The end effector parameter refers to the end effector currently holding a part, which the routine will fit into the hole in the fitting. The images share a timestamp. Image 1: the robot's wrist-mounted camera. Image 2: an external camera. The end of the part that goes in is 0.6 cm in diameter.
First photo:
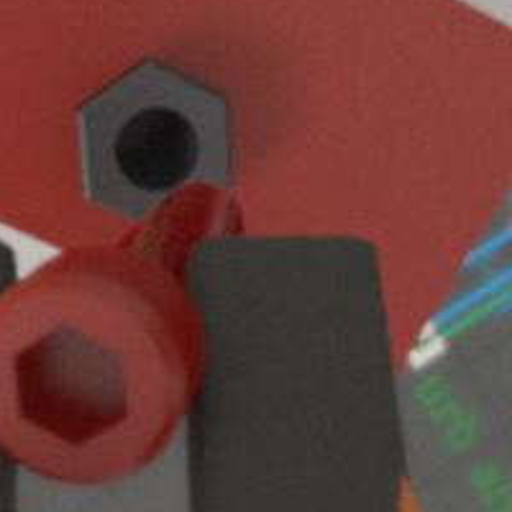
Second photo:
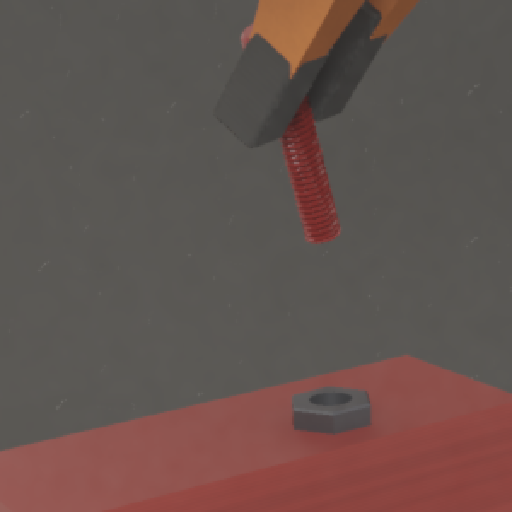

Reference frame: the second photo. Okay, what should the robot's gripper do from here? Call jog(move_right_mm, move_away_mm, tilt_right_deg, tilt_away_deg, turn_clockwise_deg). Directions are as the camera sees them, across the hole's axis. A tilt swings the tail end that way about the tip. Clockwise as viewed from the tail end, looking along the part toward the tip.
jog(0.1, 0.1, 11, 14, 0)

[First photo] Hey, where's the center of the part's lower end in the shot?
(201, 225)

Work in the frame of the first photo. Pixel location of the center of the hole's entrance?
(156, 149)

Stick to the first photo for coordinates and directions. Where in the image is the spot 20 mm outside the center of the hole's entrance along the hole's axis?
(187, 200)

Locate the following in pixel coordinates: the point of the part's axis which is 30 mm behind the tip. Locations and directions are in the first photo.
(90, 361)

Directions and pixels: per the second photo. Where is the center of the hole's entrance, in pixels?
(330, 398)

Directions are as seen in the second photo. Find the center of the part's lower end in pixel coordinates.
(323, 235)

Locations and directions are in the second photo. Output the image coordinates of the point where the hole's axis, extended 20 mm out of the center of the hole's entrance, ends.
(325, 280)

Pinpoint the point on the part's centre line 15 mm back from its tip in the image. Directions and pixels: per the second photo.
(300, 146)

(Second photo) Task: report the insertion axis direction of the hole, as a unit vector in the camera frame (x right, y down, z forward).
[0.05, 0.89, 0.45]

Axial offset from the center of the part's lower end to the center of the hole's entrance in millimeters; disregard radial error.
27.4 mm

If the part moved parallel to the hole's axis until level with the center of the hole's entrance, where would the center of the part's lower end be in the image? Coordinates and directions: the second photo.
(330, 399)

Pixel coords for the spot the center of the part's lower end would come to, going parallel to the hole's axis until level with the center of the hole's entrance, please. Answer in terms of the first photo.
(155, 149)
